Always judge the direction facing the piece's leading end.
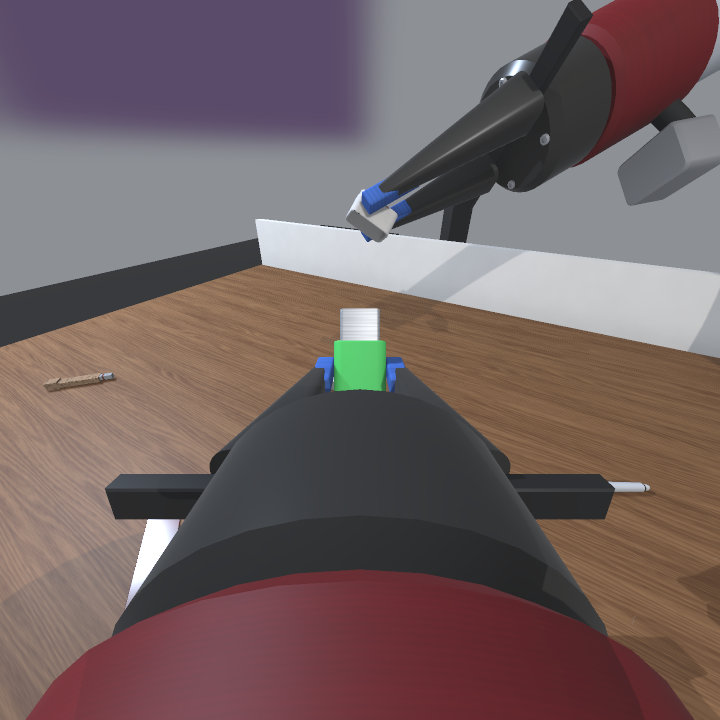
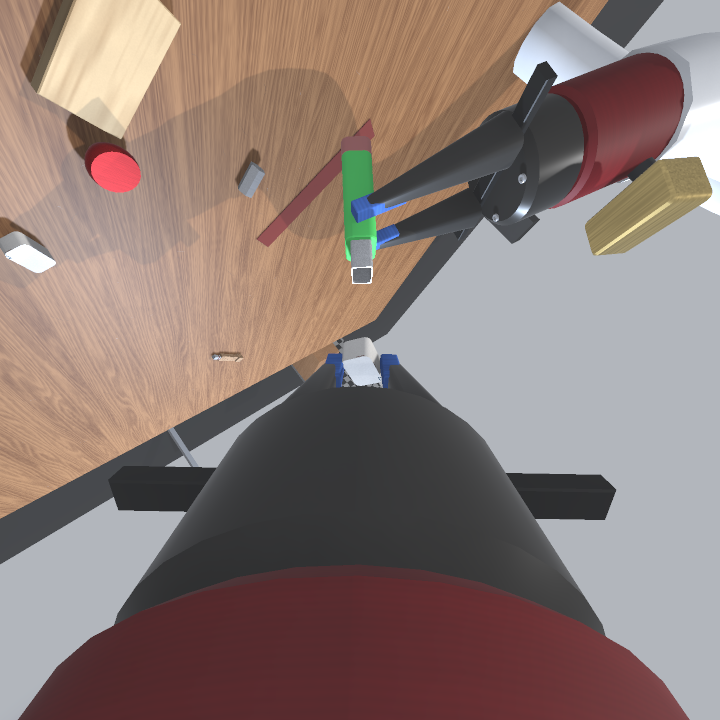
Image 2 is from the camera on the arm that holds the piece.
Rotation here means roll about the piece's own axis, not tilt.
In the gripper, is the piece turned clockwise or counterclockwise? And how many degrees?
21° clockwise
